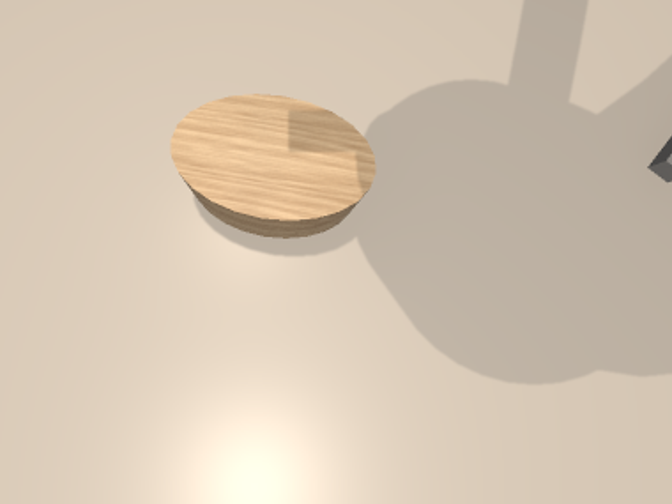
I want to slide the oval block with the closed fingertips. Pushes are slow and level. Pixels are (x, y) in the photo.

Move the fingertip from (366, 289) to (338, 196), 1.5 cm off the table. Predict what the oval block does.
It slides, and turns counterclockwise by about 25° (seen from above).
